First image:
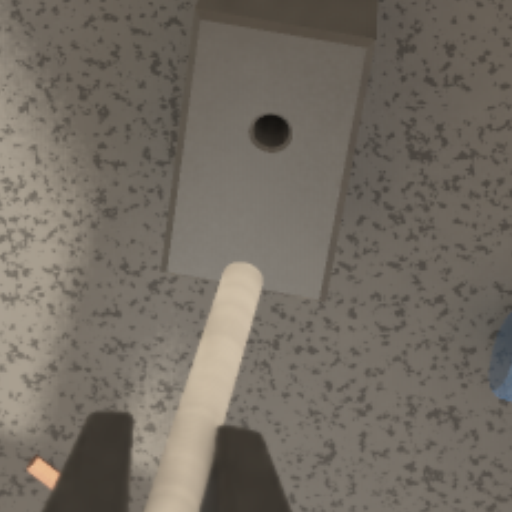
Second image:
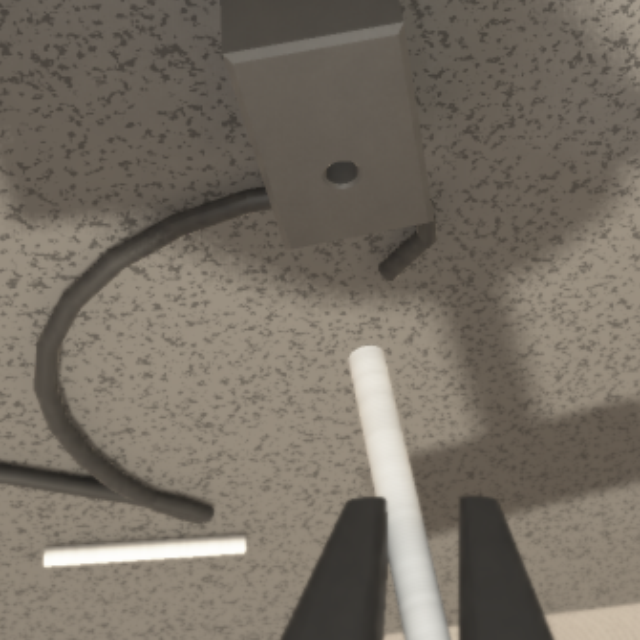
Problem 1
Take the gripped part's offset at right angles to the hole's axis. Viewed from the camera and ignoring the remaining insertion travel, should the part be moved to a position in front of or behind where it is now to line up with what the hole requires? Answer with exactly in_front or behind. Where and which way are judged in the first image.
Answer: in_front

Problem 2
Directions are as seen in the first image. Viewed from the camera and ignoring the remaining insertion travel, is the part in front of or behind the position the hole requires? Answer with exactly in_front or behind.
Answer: behind

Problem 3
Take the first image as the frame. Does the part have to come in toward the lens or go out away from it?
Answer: in

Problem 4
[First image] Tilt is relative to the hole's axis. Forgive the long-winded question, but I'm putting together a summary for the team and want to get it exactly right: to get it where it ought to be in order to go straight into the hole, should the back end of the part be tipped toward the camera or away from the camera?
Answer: Toward

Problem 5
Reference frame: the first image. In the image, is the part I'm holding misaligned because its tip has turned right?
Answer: Yes

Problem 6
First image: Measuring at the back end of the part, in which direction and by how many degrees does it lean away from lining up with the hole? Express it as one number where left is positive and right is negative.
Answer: +3°
